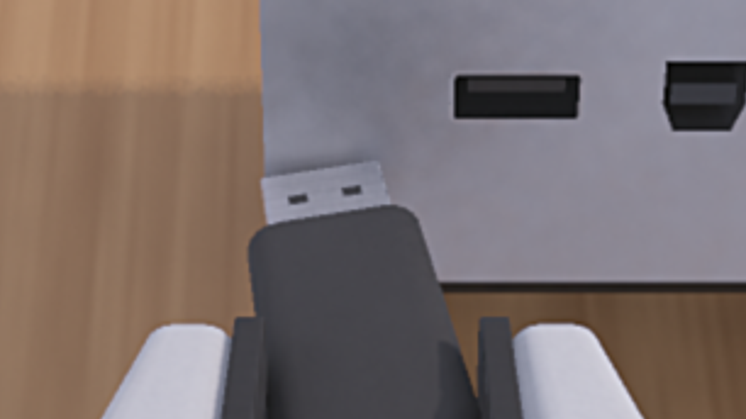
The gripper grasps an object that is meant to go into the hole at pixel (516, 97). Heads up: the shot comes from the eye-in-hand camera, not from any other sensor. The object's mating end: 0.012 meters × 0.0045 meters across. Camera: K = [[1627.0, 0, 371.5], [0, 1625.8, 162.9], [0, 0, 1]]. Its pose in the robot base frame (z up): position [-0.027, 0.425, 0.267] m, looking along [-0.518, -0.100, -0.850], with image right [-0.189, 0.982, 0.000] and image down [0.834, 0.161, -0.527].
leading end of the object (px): [321, 188]
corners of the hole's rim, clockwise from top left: [454, 74], [581, 74], [578, 119], [452, 119]
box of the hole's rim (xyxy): [452, 74, 581, 119]
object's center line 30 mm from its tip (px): [358, 353]
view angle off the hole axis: 25 degrees
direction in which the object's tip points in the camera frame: [-0.13, -0.45, 0.88]
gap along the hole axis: 1 mm
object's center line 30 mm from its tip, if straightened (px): [311, 354]
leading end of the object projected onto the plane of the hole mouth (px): [321, 183]
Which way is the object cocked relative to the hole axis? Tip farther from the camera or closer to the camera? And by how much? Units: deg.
closer, 1 degree
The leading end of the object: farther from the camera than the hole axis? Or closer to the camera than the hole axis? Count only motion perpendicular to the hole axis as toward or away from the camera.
farther
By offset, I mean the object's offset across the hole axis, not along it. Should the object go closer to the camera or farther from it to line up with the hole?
Closer
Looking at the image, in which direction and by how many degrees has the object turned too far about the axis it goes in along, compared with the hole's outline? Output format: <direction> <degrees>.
counterclockwise 6
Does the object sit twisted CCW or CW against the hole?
It sits twisted 6° CCW.
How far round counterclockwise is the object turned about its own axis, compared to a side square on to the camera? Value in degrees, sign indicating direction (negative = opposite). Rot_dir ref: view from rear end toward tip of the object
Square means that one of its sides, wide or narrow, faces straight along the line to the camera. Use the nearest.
-4
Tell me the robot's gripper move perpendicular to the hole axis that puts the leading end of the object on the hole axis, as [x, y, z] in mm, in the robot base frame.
[-8.6, 18.0, 8.2]
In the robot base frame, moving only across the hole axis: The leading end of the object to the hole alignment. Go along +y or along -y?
+y
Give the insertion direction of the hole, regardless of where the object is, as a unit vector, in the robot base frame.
[-0.84, -0.16, -0.52]
